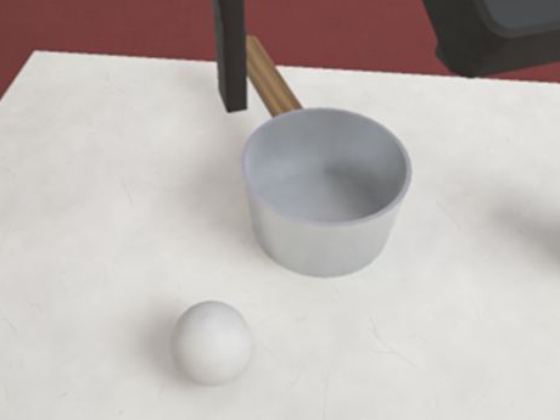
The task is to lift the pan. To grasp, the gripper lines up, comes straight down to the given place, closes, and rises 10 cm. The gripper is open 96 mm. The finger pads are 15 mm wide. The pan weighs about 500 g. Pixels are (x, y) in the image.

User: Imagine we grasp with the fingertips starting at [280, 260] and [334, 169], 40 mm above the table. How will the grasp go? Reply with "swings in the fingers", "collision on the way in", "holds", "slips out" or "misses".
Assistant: holds
